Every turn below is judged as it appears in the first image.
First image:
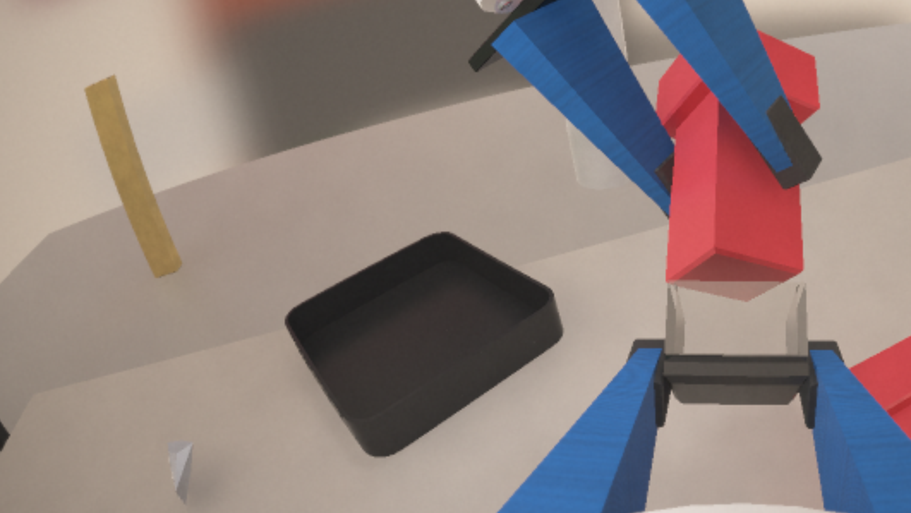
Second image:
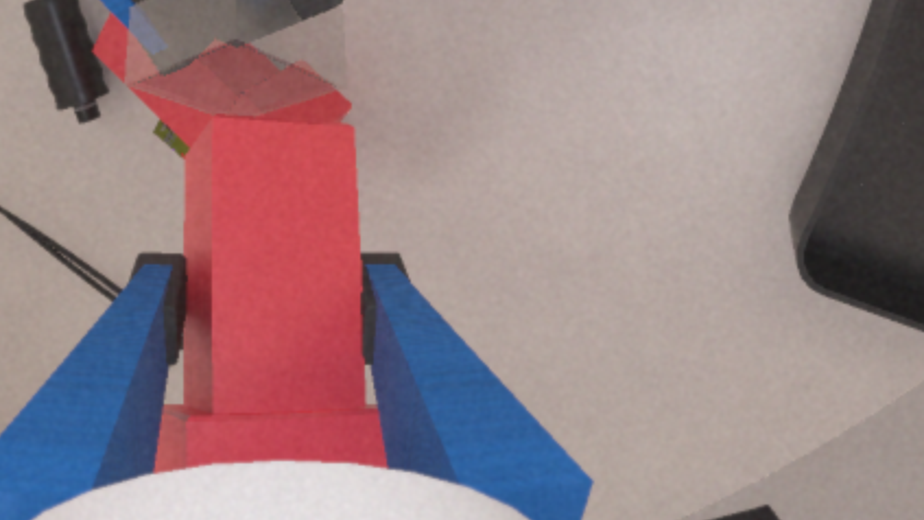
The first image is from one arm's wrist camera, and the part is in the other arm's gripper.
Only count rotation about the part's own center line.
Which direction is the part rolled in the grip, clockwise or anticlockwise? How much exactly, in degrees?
anticlockwise, 16 degrees
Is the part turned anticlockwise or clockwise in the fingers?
anticlockwise
